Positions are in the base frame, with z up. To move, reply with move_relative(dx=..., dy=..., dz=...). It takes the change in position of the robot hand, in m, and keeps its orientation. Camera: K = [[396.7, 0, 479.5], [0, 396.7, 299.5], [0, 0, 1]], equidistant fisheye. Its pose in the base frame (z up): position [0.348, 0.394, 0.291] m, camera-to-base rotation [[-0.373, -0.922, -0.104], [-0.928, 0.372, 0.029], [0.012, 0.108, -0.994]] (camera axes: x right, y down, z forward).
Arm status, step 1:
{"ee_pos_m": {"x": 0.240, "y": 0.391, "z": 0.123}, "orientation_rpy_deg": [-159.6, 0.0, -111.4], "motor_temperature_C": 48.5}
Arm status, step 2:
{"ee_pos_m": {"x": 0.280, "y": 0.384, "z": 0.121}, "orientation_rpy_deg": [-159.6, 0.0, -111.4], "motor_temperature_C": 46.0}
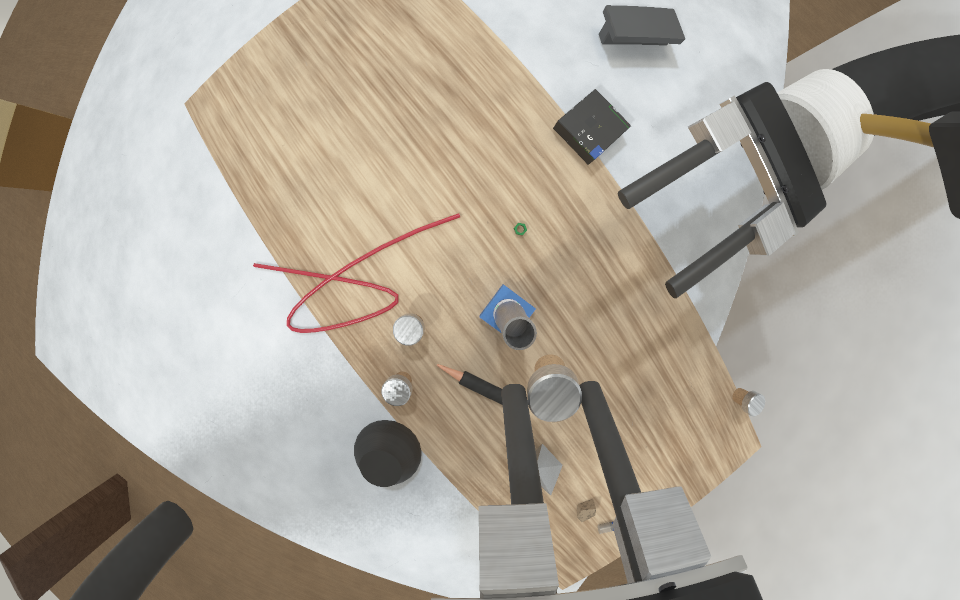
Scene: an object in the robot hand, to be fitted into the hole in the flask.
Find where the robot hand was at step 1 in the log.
{"x": 0.240, "y": 0.391, "z": 0.123}
